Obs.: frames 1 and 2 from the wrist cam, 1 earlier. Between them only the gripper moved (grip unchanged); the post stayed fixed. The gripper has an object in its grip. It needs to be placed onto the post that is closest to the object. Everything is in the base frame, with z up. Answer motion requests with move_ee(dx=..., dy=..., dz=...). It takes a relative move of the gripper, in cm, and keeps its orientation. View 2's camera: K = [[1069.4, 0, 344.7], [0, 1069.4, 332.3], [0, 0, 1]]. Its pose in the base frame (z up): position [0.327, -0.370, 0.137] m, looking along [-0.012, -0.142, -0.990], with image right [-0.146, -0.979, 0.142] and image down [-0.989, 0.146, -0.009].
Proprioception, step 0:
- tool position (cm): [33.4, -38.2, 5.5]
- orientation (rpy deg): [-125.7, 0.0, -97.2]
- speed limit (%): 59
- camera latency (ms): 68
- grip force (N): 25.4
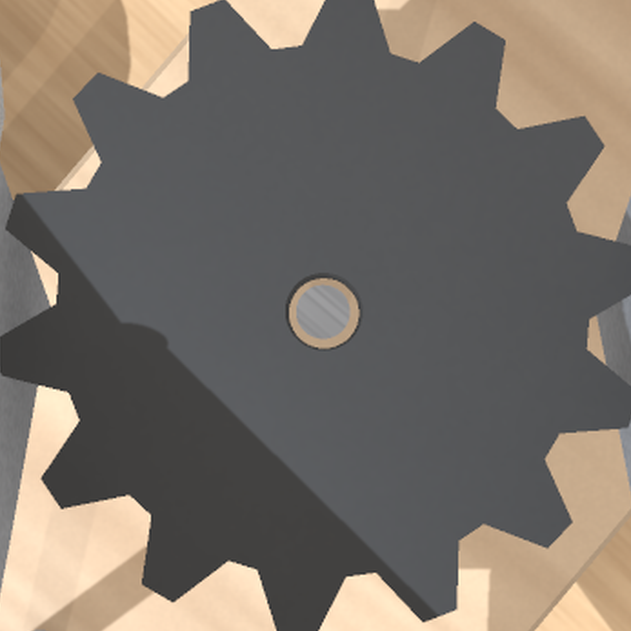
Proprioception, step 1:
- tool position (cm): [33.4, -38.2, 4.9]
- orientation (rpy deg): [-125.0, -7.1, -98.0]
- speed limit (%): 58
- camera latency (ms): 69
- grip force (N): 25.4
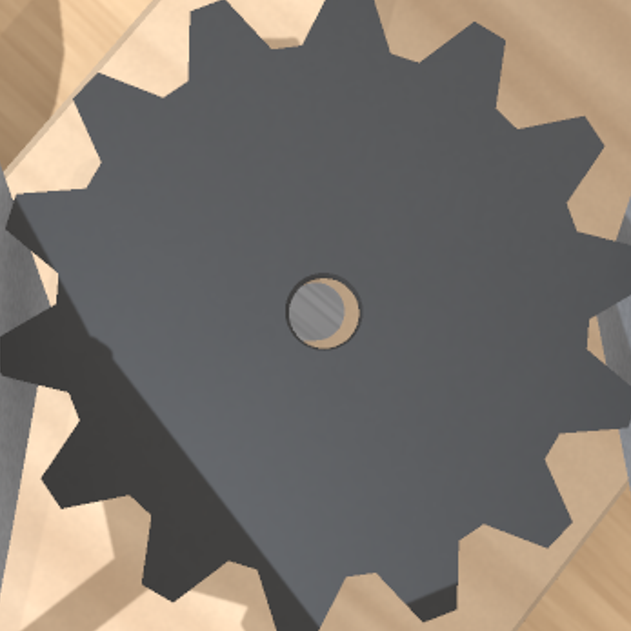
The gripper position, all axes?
[33.4, -38.2, 4.9]

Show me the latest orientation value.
[-125.0, -7.1, -98.0]

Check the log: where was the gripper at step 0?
[33.4, -38.2, 5.5]
